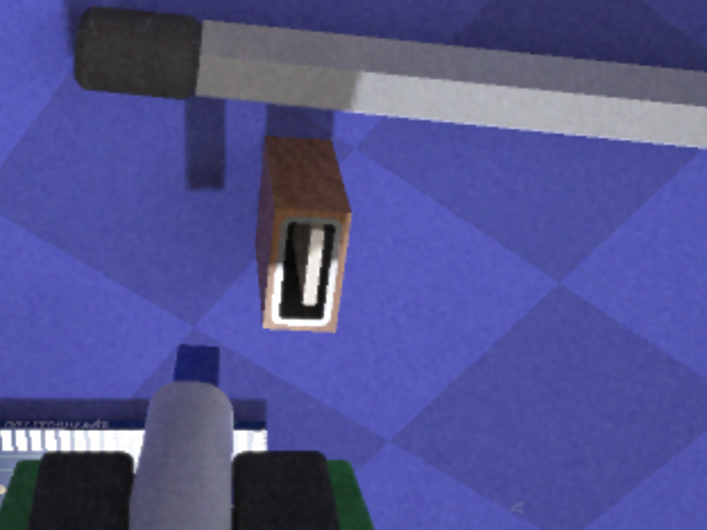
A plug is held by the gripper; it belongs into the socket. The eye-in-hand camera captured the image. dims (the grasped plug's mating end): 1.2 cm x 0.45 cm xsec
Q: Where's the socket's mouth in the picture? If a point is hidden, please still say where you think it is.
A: [305, 272]
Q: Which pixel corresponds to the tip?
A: [198, 396]
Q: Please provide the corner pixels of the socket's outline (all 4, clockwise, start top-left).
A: [287, 221], [335, 224], [323, 320], [277, 318]
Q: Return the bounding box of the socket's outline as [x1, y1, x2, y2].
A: [277, 221, 335, 320]
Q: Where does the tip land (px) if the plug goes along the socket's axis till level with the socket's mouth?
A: [198, 376]
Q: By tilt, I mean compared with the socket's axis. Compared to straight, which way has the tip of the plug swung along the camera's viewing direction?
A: Away from the camera
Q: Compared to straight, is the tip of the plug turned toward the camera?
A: No
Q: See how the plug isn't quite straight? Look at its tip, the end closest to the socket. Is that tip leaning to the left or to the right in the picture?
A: Right
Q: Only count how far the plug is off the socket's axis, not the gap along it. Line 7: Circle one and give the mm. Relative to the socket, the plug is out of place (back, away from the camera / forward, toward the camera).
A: Back, away from the camera, 13.3 mm
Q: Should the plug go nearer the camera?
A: Yes
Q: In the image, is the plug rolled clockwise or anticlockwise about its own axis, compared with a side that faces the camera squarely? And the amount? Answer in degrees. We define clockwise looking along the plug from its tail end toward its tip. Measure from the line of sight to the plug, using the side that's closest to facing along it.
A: Anticlockwise, 4.9°
